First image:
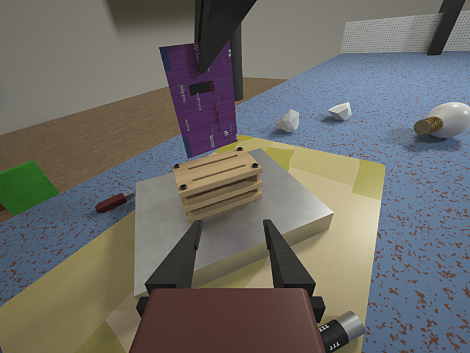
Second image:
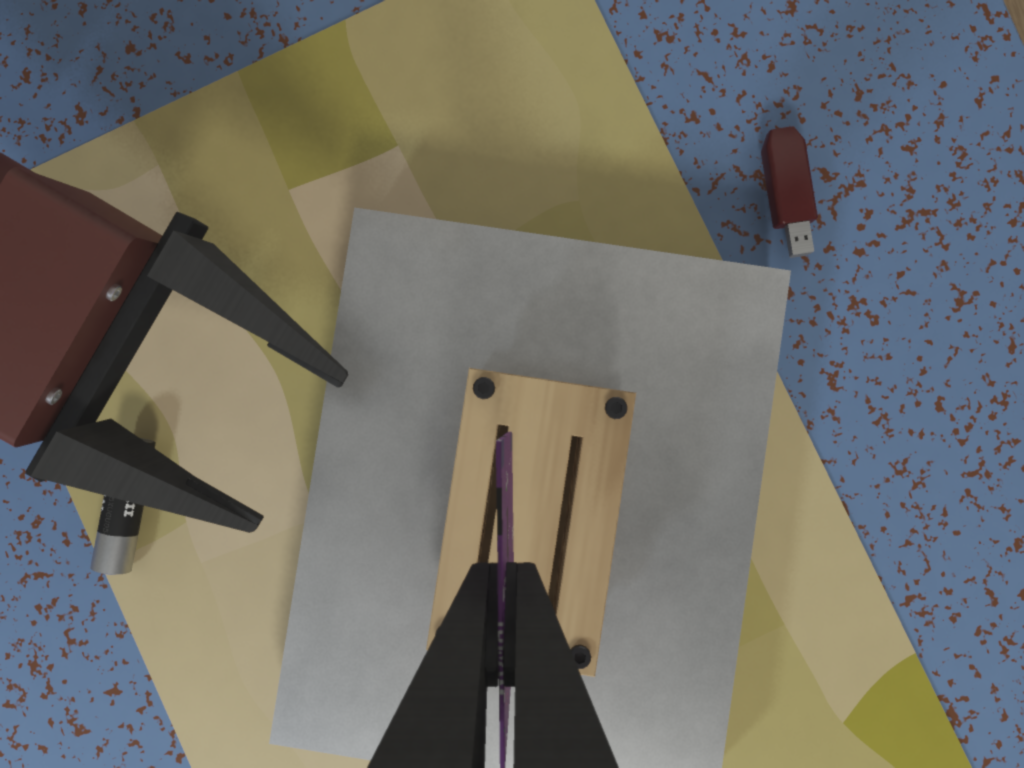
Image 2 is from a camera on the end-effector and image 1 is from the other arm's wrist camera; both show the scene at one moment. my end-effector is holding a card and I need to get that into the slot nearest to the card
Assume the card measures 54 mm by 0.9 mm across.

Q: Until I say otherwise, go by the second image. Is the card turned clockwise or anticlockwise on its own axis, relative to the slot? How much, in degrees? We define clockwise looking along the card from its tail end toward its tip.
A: anticlockwise, 9 deg

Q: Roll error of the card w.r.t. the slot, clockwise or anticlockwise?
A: anticlockwise
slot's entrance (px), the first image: (219, 172)
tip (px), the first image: (214, 149)
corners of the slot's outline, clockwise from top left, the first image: (192, 179), (244, 164), (245, 165), (192, 181)
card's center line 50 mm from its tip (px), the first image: (205, 95)
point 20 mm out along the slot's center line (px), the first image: (217, 155)
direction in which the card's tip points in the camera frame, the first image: [0.08, 0.80, 0.59]
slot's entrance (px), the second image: (489, 518)
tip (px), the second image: (511, 530)
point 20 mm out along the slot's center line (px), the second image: (485, 527)
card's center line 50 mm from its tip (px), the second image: (506, 564)
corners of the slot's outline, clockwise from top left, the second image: (497, 424), (508, 425), (480, 612), (469, 611)
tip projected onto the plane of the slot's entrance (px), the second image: (513, 520)
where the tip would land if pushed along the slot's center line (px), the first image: (217, 169)

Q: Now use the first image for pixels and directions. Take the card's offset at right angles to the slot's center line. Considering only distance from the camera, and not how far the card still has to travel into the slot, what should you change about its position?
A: Move it closer to the camera

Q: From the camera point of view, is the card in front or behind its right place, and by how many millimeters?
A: Behind, 7.0 mm
